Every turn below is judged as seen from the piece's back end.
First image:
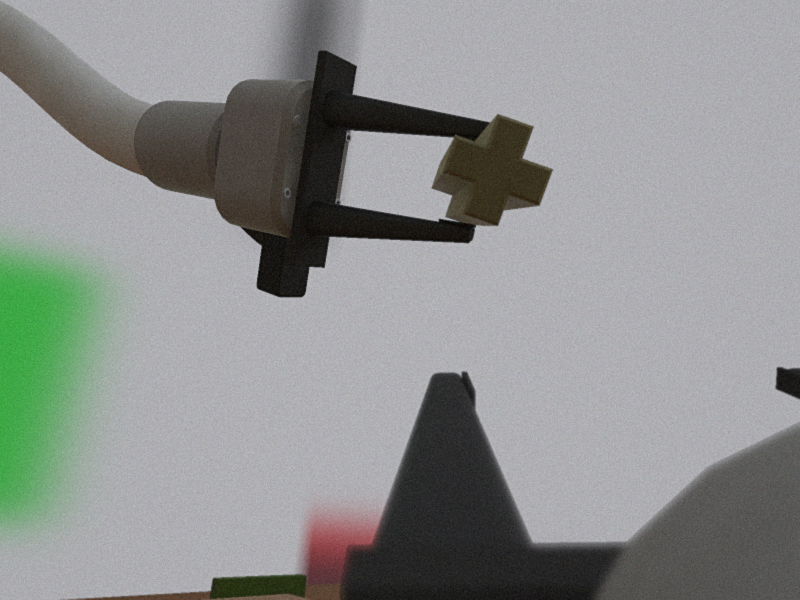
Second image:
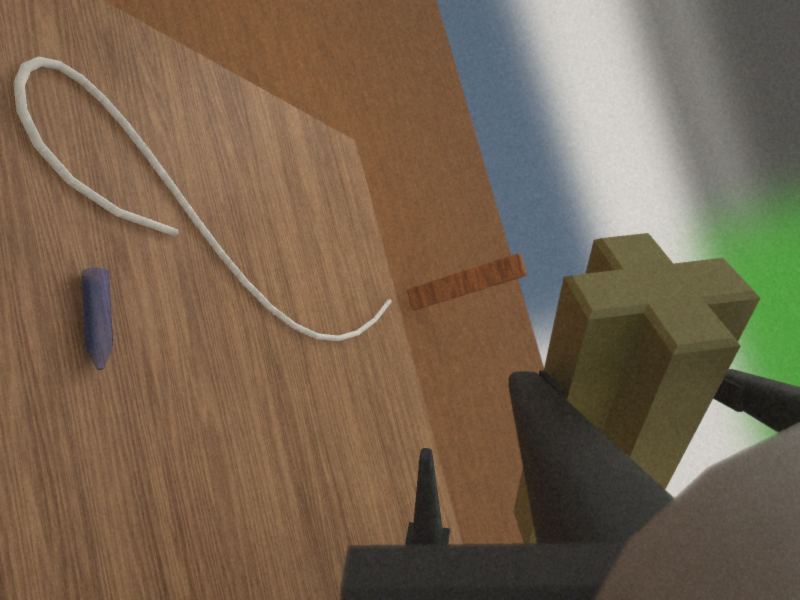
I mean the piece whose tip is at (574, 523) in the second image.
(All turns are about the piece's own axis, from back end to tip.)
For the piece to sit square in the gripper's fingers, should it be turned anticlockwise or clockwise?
clockwise
